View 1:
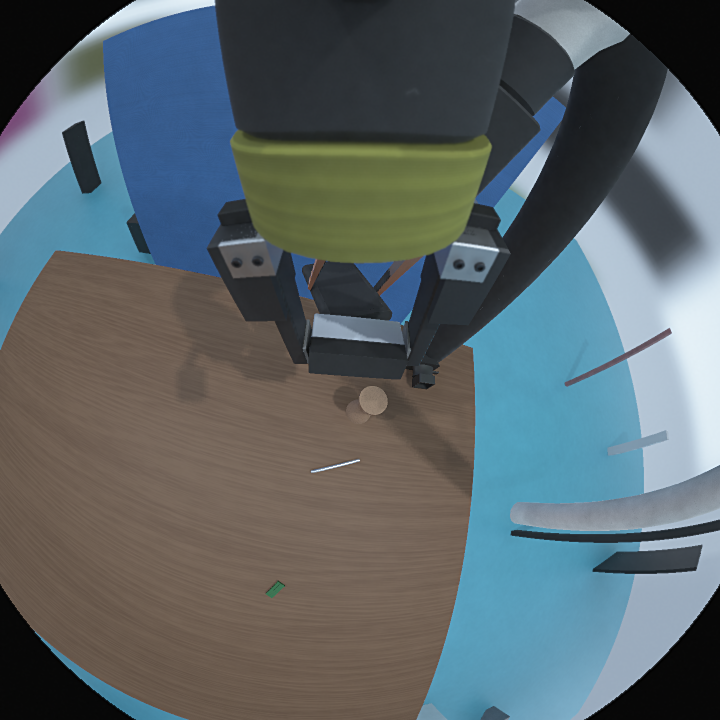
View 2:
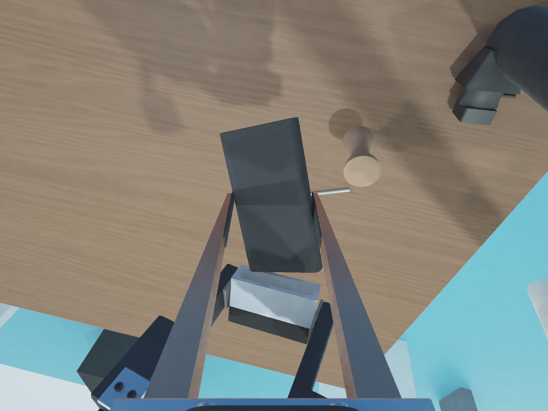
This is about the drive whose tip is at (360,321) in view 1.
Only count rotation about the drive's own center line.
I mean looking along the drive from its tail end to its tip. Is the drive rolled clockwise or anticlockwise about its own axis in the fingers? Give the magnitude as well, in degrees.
clockwise, 22.6°
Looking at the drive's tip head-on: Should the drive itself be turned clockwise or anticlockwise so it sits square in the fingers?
clockwise
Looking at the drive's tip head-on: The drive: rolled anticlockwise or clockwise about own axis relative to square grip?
anticlockwise
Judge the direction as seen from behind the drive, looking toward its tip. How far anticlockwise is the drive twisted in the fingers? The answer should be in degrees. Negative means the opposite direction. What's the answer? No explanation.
-22.6
